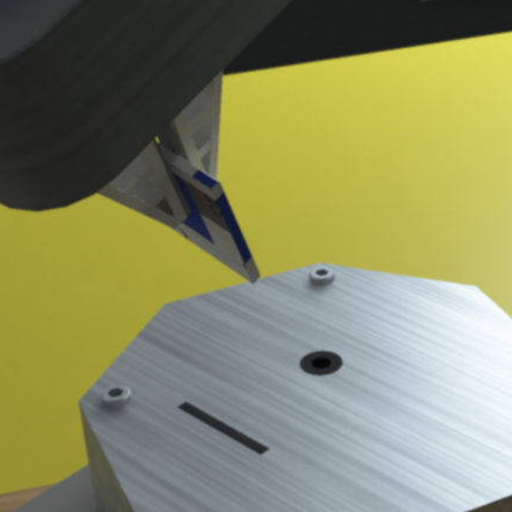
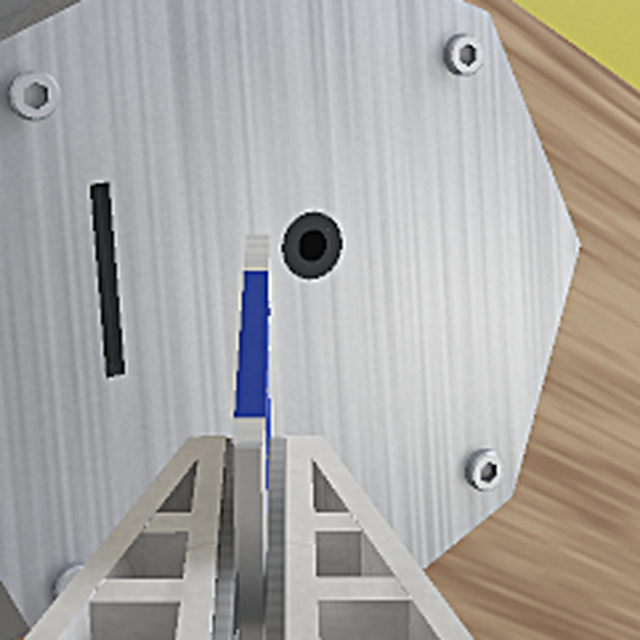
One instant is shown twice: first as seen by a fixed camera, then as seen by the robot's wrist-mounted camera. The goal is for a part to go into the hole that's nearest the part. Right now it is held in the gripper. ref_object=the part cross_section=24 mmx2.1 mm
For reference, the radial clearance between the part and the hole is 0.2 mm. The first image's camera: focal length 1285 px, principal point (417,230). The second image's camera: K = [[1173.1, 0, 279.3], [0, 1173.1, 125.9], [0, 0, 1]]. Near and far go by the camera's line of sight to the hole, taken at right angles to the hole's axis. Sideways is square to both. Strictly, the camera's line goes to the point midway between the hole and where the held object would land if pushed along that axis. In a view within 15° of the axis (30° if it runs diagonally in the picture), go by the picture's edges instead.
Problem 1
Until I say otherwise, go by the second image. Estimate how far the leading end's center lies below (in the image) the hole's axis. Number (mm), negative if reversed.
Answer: -1.3
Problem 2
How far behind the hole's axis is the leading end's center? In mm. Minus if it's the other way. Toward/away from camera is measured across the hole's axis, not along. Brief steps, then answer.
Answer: The second image: leading end at (259,350), hole at (107,280)
The first image: leading end at (209,248), hole at (222,427)
Let g be the gap along the axis, d the offset away from the second image's camera, and s the offset downward in the second image
s ≈ -1.3 mm
In the second image it looks 15.6 mm out along the axis: 0.36 g + 0.93 d + 0.01 s = 15.6
In the first image it looks 33.0 mm out along the axis: 0.8 g + 0.04 d - 0.6 s = 33.0
Solving: g = 40.2 mm, d = 1.2 mm
So: +1.2
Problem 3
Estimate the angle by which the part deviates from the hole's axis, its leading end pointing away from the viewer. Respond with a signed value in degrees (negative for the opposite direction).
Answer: +14
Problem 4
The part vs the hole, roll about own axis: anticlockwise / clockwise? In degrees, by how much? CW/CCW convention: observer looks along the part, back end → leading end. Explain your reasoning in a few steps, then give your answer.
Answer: Across its leading end, its midline runs from (248,350) to (270,349)
Matched to the hole, that would run from (248,350) to (270,349)
So it's rolled about 0°
So: 0 degrees
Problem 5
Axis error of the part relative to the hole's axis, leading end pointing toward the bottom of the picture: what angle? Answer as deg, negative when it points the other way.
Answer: -27
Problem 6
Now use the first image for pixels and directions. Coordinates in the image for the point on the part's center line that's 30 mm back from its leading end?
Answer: (165,158)
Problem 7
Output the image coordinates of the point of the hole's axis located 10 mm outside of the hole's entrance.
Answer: (218,386)
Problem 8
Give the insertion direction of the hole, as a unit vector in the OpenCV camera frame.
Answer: [0.00, 0.87, 0.48]
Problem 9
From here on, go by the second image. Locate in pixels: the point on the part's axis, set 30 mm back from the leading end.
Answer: (252,573)
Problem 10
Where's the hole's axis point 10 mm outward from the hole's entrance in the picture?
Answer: (135,295)
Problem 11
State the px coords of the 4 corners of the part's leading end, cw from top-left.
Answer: (246,233), (269,233), (272,458), (250,458)
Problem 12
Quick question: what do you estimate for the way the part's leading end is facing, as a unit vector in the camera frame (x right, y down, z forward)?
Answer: [0.00, -0.34, 0.94]
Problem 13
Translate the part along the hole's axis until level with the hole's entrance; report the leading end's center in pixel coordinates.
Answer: (118,274)
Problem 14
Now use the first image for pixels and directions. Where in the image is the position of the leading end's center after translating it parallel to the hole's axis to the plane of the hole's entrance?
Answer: (226,422)
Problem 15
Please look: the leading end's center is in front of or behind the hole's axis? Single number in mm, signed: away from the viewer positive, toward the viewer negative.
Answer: +1.3
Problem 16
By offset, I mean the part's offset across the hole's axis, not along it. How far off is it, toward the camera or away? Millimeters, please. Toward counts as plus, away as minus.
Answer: -1.3 mm
